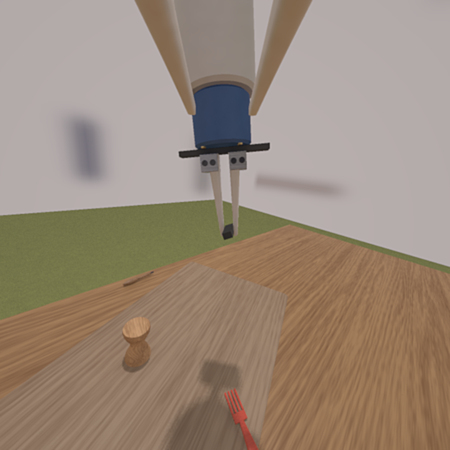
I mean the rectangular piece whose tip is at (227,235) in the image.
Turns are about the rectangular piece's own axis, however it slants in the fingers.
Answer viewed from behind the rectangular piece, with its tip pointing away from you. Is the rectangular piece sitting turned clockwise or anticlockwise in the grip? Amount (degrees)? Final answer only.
15° clockwise
